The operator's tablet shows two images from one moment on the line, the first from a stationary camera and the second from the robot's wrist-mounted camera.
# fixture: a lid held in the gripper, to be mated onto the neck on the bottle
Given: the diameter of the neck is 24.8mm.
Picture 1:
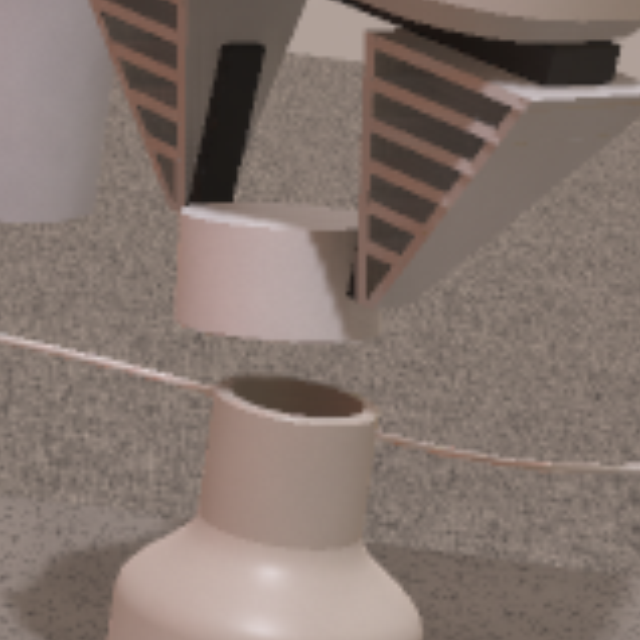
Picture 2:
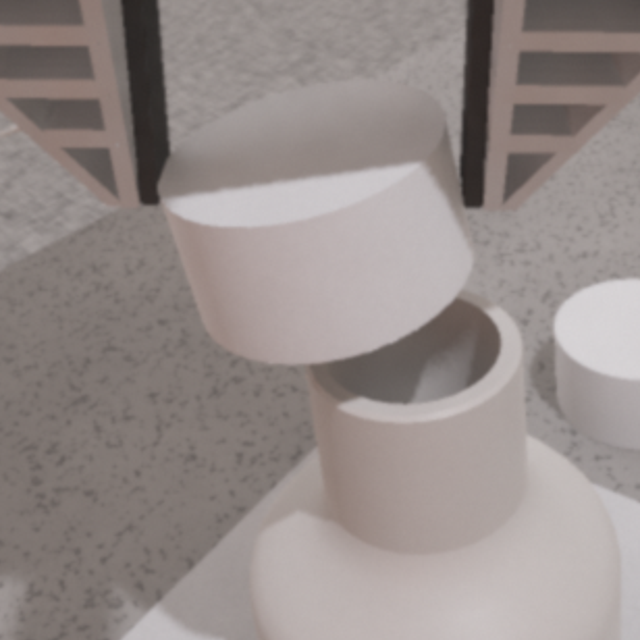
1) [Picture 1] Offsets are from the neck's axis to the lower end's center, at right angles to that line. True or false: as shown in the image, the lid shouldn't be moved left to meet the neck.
True

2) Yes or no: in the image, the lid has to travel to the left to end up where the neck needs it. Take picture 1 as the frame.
No

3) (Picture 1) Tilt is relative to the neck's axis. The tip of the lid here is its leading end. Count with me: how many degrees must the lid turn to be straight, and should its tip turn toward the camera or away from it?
4.8 degrees, away from the camera.

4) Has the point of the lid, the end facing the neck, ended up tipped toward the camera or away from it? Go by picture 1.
Toward the camera

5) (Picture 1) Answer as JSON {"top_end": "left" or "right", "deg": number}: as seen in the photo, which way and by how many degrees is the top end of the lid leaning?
{"top_end": "left", "deg": 5.0}

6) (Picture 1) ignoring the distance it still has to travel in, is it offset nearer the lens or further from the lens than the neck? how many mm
further from the lens, 6.7 mm

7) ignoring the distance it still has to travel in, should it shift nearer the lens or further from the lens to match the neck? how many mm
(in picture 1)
nearer the lens, 6.7 mm

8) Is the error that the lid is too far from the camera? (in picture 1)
Yes
